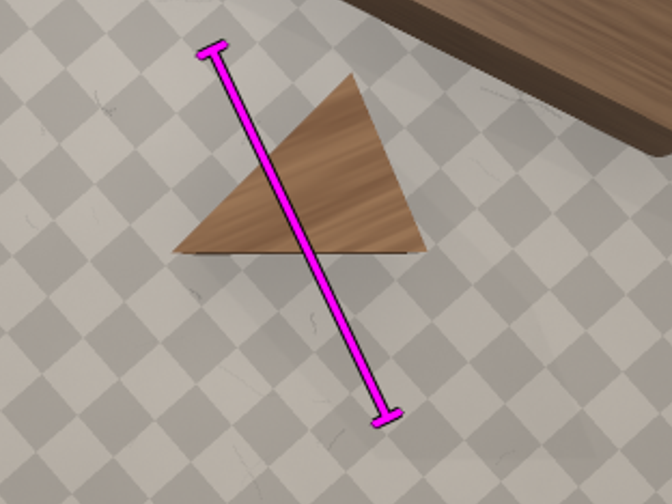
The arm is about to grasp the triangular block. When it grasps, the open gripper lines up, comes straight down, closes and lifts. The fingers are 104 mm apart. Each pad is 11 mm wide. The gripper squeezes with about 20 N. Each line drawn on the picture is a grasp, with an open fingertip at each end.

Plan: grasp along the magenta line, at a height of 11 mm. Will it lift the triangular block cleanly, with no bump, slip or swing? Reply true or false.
true
